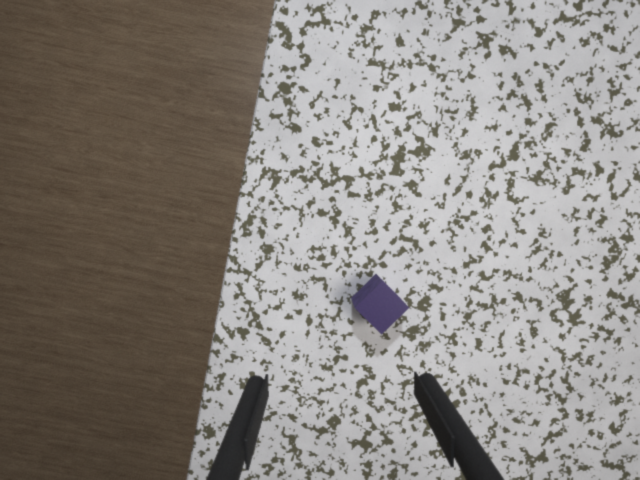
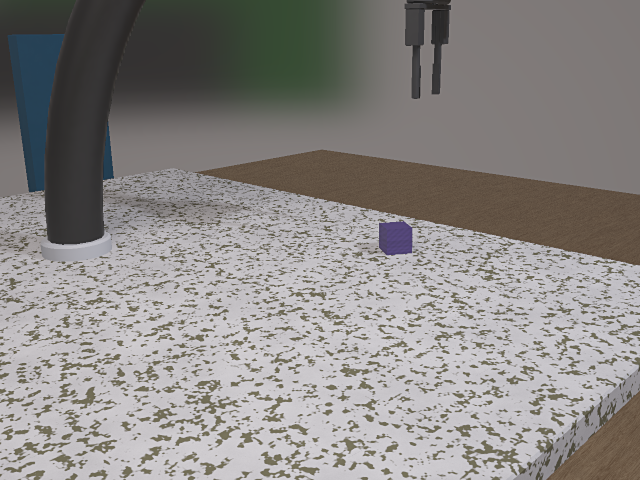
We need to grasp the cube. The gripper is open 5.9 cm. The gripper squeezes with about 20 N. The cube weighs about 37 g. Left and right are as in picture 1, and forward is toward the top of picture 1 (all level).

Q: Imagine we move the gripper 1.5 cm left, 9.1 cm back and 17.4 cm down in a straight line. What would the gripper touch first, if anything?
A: Nothing
